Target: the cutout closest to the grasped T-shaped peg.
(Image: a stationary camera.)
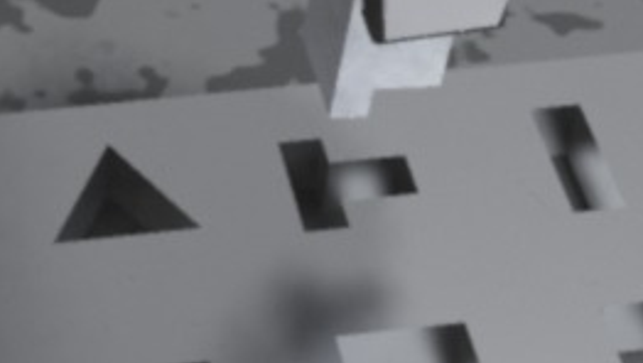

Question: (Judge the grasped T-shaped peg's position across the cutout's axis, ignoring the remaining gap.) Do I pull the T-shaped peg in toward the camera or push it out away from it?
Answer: Push it out away from the camera, 3.3 mm.
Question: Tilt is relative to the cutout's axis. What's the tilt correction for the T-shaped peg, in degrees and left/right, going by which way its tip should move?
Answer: 3° right
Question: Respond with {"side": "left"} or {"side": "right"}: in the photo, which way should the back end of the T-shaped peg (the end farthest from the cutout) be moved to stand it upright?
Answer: {"side": "left"}
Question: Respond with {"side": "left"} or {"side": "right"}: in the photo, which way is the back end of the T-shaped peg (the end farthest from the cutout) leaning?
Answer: {"side": "right"}
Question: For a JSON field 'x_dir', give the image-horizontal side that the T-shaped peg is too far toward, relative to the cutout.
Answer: right
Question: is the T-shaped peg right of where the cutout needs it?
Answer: yes
